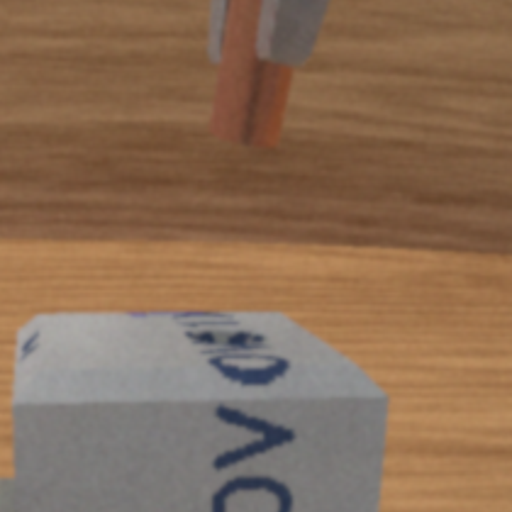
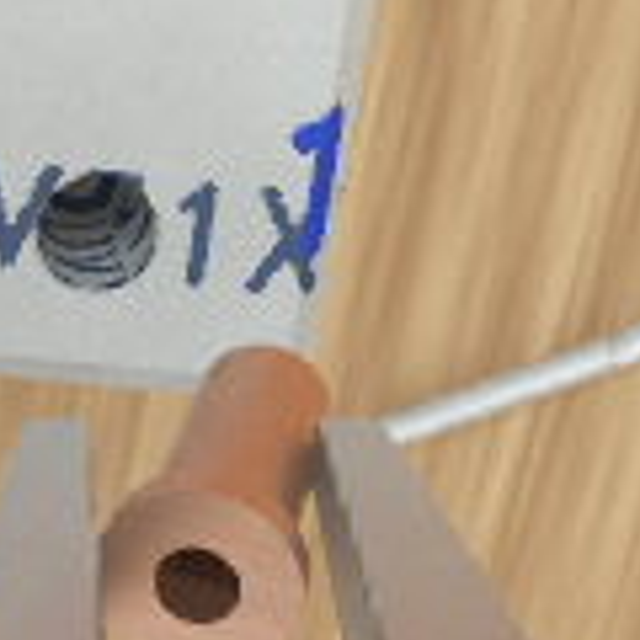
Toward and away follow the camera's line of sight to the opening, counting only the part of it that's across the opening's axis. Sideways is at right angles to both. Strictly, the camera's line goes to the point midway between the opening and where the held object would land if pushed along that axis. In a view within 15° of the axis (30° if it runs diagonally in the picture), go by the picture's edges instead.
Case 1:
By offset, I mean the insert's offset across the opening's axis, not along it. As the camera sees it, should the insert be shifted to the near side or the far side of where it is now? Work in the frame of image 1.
the near side
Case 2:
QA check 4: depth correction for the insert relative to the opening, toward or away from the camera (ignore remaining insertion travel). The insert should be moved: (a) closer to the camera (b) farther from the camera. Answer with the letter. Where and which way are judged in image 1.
a
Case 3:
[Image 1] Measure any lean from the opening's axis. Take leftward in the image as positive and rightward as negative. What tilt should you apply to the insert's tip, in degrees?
-10°
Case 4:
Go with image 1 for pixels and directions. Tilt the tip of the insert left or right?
Right
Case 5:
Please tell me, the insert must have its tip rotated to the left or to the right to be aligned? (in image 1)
To the right.
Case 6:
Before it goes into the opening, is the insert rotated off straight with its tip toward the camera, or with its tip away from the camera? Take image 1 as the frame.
It's rotated with its tip away from the camera.
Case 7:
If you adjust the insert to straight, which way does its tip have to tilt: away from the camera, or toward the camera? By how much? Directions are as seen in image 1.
Toward the camera, 17 degrees
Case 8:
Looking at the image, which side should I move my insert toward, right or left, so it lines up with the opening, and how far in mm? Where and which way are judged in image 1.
Left, 1.1 mm
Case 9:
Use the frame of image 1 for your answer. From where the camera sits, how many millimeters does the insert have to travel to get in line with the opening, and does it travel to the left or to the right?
1.1 mm, to the left
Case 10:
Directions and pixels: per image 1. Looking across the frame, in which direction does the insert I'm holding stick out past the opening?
To the right.
